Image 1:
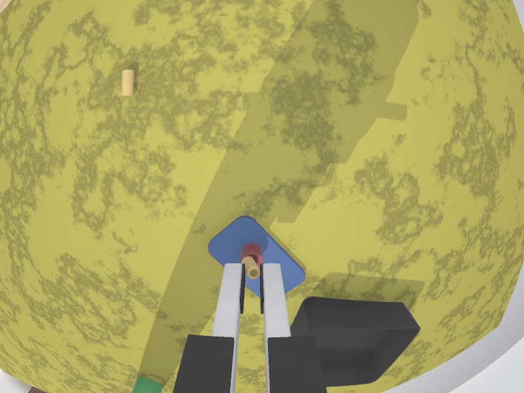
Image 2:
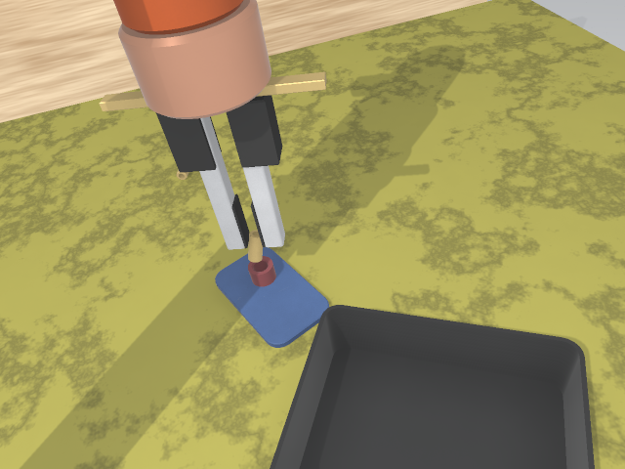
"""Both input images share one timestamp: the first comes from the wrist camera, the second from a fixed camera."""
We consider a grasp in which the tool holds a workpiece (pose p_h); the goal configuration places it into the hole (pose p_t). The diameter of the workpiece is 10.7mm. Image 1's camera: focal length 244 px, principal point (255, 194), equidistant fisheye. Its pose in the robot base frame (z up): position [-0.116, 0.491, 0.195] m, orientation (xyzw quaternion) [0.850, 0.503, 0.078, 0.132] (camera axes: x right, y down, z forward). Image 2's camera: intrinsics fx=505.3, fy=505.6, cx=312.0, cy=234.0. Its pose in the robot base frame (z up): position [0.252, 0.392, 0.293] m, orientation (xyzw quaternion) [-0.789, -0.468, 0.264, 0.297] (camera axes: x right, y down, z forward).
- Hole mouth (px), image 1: (251, 260)
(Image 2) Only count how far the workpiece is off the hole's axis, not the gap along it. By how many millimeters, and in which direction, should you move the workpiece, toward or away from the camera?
3.0 mm toward the camera
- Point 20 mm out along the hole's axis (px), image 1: (251, 274)
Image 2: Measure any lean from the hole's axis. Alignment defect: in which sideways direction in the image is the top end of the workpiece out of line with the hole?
Right
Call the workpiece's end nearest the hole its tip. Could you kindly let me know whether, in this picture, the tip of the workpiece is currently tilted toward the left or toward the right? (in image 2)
The tip is tilted toward the left.
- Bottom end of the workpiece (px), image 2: (255, 258)
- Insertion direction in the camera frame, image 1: [0.00, -0.30, 0.95]
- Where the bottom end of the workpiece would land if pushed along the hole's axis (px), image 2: (256, 263)
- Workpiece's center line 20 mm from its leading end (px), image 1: (253, 272)
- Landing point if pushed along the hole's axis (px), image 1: (247, 258)
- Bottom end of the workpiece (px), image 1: (247, 262)
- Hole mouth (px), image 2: (260, 265)
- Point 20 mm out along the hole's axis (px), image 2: (254, 246)
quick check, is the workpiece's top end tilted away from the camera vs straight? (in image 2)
yes
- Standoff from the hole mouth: 6.0 mm
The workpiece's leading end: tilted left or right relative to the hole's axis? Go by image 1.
Left
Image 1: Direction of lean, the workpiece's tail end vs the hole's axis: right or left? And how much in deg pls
Right, 13 degrees
